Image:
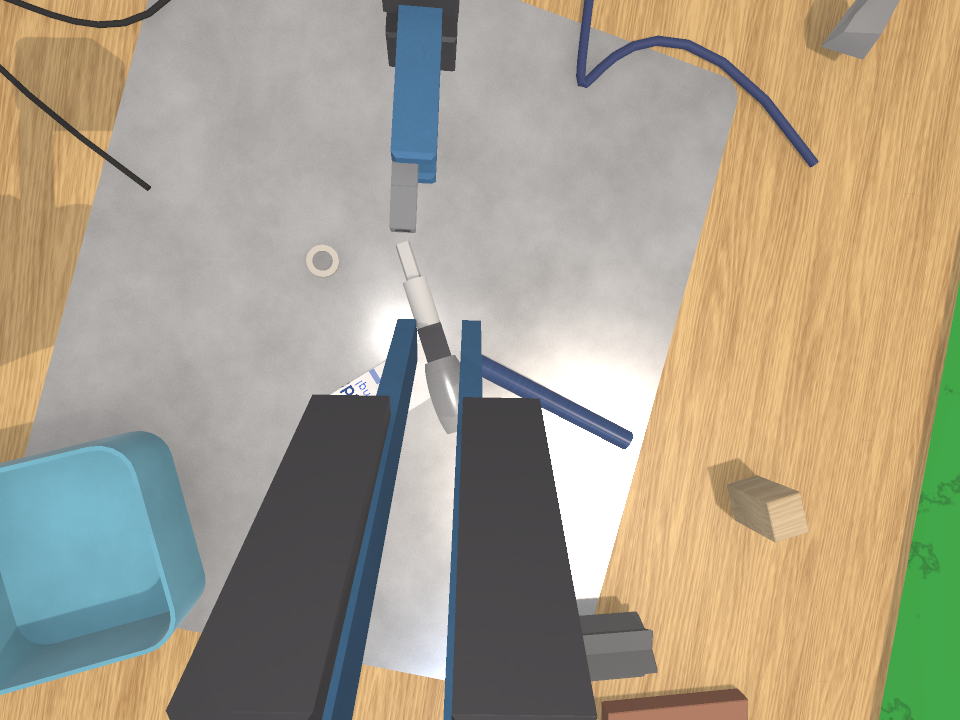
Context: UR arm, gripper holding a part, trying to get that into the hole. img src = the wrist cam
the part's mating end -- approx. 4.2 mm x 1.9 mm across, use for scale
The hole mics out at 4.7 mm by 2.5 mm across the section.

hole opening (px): (402, 230)
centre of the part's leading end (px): (402, 243)
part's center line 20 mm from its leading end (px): (424, 312)
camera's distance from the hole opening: 16.5 cm
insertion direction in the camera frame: [0.04, -1.00, 0.02]
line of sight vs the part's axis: 75°
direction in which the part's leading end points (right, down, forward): [-0.31, -0.95, 0.03]
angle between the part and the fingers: 61°
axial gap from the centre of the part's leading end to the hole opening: 5 mm
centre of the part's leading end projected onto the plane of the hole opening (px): (403, 226)
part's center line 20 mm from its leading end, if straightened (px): (399, 316)
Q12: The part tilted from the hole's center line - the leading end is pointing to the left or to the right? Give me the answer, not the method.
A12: left
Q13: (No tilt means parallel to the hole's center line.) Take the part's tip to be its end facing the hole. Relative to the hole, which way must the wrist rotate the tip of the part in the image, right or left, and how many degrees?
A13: Right, 20 degrees
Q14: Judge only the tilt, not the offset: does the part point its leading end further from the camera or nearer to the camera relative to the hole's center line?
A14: further
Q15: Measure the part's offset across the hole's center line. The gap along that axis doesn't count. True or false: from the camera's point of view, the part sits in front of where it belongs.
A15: True
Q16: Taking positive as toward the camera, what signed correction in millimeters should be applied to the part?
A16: -5 mm
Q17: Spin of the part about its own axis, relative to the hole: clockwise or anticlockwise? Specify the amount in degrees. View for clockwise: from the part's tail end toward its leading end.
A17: Can't tell exactly from this view: somewhere between 12° clockwise and 19° anticlockwise. I'd look again from closer, or from another side.
